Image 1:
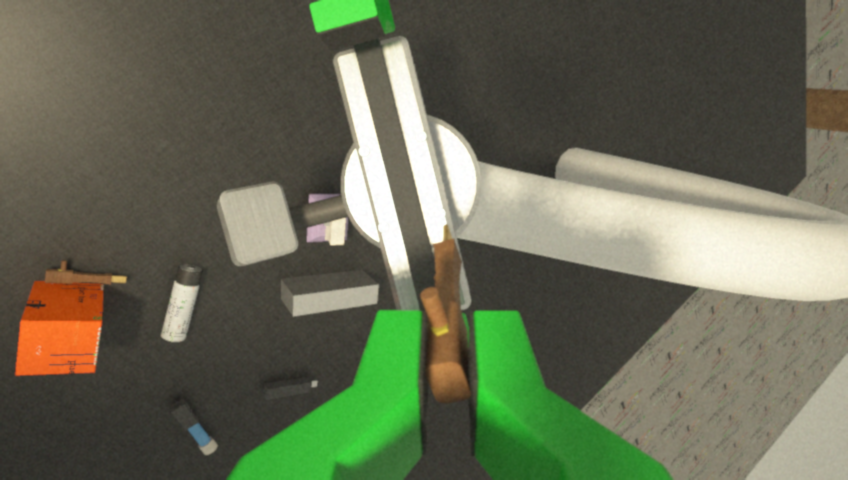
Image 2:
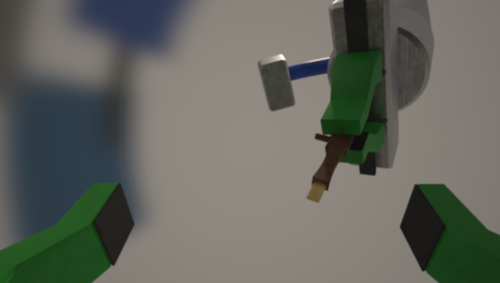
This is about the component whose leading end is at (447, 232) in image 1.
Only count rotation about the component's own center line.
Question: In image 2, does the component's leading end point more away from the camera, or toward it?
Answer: toward
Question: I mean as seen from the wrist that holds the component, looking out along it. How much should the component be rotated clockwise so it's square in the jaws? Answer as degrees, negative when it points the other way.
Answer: 15
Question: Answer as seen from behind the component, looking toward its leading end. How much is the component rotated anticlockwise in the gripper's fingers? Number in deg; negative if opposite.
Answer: 15
